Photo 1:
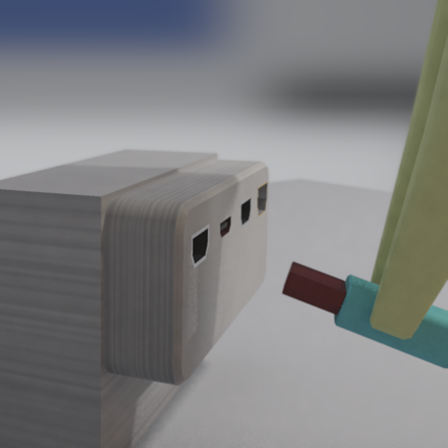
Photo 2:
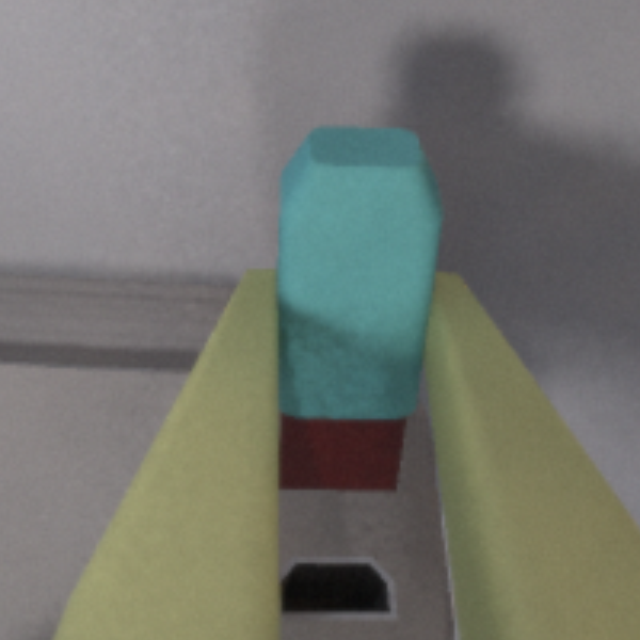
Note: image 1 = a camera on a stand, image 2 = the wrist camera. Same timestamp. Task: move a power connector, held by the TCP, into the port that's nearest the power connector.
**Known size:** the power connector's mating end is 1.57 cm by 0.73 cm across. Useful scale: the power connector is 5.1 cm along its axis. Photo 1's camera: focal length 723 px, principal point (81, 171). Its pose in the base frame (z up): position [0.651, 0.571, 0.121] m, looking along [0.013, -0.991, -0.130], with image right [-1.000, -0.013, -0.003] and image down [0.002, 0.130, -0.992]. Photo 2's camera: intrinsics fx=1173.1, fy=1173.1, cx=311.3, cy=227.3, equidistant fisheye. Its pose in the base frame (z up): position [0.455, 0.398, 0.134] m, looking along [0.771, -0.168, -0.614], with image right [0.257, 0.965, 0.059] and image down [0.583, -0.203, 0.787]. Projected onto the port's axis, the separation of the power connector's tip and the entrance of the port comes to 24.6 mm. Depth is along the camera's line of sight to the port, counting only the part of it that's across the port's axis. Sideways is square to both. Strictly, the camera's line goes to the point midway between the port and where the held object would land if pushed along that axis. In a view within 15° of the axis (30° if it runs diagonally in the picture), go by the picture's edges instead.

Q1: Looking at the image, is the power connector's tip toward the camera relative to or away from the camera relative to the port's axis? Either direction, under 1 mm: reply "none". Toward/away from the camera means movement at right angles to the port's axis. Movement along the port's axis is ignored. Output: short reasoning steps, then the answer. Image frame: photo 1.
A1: Photo 1: tip at (287, 277), port at (200, 246)
Photo 2: tip at (336, 471), port at (334, 588)
Let g be the gap along the axis, d the offset away from photo 1's camera, and s the offset downward in photo 1
s ≈ 6.4 mm
In photo 1 it looks 25.2 mm out along the axis: 0.96 g + 0.26 d = 25.2
In photo 2 it looks -7.0 mm across the axis (right is positive): -0.97 d - 0.26 s = -7.0
Solving: g = 24.8 mm, d = 5.5 mm
So: Away
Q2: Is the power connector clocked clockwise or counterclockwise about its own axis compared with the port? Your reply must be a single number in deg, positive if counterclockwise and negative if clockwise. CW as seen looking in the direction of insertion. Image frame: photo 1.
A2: -4
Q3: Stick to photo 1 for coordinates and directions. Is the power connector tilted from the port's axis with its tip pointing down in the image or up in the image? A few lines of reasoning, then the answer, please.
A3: Tip at (287, 277)
30 mm back along its center line: (393, 318)
If it were straight, that would be at (401, 290)
The difference has a component of 29.5 px down in the image
At about 3.7 px/mm, that's 29.5 / 3.7 = 8.0 mm
Its back end leans asin(8.0 / 30) = 15° that way, so its tip points up in the image
So: Up
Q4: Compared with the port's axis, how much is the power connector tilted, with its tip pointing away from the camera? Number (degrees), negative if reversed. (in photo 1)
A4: -10
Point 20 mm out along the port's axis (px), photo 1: (268, 253)
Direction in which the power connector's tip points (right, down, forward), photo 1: [-0.90, -0.33, 0.28]
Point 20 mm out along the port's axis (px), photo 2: (361, 537)
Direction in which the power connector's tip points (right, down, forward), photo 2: [-0.05, 0.82, 0.56]
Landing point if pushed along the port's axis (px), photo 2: (306, 542)
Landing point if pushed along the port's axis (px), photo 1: (203, 268)
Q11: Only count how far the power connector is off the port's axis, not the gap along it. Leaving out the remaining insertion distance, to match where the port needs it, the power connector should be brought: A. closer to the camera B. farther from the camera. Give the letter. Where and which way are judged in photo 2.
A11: A
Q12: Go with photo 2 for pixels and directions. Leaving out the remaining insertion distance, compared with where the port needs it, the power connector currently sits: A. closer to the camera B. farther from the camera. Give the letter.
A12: B
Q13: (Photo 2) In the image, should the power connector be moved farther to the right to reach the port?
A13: Yes
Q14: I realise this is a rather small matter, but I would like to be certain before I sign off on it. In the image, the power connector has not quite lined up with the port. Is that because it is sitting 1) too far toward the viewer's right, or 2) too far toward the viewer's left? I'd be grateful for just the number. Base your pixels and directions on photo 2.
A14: 2
